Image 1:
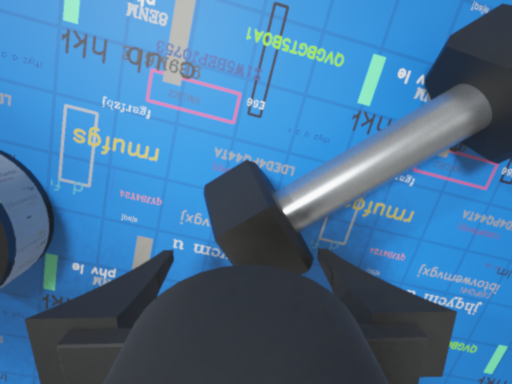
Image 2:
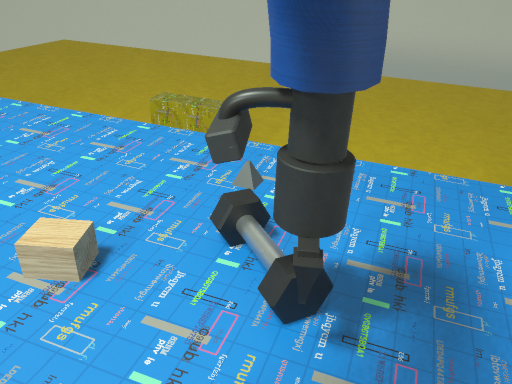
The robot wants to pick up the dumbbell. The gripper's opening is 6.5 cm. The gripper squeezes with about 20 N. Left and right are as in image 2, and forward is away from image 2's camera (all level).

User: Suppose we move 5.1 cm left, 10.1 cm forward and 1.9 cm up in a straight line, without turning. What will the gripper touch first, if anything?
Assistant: The dumbbell
